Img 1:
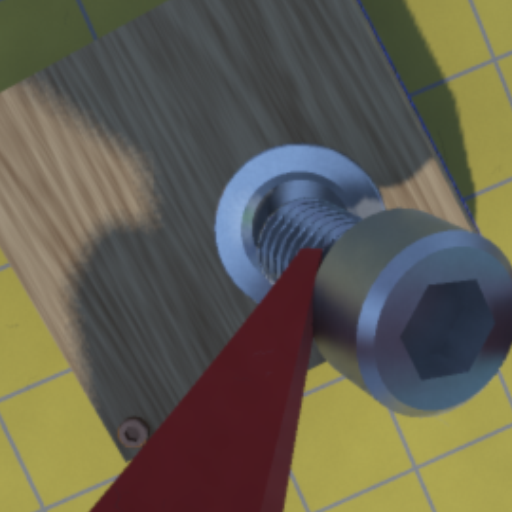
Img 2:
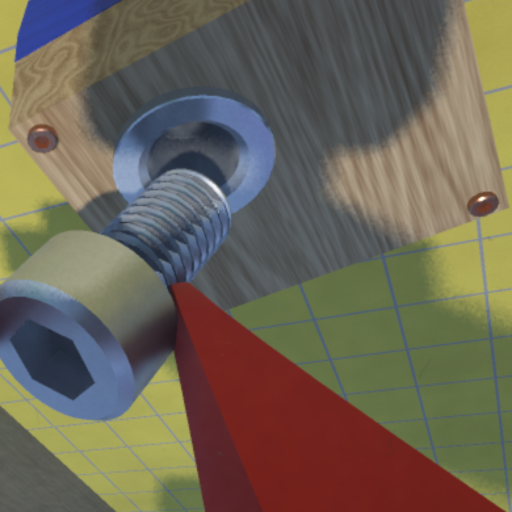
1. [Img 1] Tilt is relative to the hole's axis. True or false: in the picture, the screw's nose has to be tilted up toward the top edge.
False
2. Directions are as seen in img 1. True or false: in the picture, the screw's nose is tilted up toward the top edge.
True
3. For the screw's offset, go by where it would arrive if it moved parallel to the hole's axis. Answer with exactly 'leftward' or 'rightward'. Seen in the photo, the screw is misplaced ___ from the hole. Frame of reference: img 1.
rightward
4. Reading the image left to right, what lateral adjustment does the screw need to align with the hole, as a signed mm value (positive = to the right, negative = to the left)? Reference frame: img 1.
-1.8 mm
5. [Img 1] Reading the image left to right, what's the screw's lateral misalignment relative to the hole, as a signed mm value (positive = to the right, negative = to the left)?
+1.8 mm
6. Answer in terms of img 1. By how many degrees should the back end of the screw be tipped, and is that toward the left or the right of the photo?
33°, toward the left.
